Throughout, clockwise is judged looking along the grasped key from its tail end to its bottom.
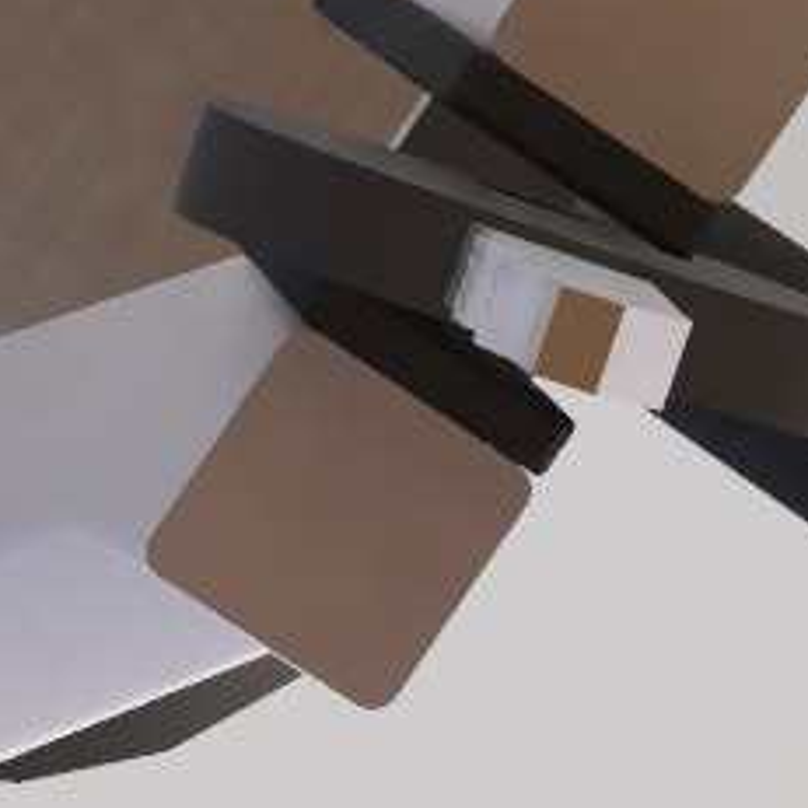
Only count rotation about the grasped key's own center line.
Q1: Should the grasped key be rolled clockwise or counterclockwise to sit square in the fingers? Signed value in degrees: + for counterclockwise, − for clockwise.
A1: 15
